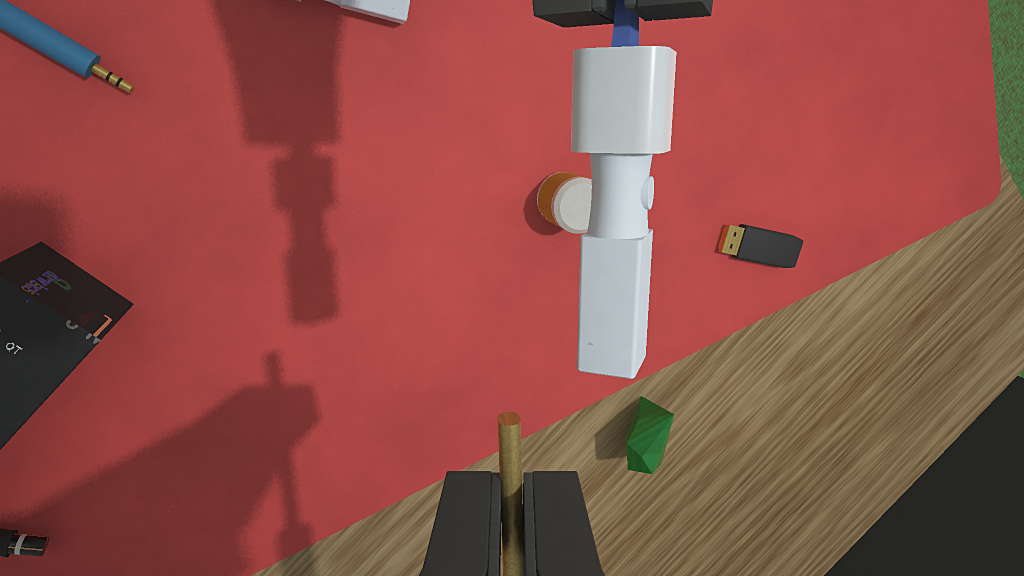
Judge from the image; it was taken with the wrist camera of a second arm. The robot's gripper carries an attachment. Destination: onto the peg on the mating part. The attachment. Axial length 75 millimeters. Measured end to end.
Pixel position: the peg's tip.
[508, 418]

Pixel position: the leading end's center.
[612, 363]

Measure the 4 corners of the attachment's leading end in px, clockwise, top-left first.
[592, 349], [646, 356], [634, 380], [575, 371]

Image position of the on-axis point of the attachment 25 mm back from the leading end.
[617, 230]

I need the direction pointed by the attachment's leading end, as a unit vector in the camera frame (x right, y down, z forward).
[0.00, 0.97, 0.26]

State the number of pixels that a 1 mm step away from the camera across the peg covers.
2.4

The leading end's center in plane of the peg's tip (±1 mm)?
no

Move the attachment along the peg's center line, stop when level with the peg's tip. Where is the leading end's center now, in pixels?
[611, 422]

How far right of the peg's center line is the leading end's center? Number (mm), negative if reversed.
19.6

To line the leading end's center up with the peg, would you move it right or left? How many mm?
19.6 mm left

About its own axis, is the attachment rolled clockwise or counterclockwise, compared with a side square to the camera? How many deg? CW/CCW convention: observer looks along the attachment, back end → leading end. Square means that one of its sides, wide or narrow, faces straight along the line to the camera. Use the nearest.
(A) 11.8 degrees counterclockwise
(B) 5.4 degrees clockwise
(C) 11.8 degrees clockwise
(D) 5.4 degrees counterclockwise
C

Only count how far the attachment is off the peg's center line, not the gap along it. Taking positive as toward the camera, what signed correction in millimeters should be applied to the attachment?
-1.4 mm

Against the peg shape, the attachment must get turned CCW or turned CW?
CCW

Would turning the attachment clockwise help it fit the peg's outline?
No.

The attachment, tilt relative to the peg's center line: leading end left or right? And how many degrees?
1.5 degrees left
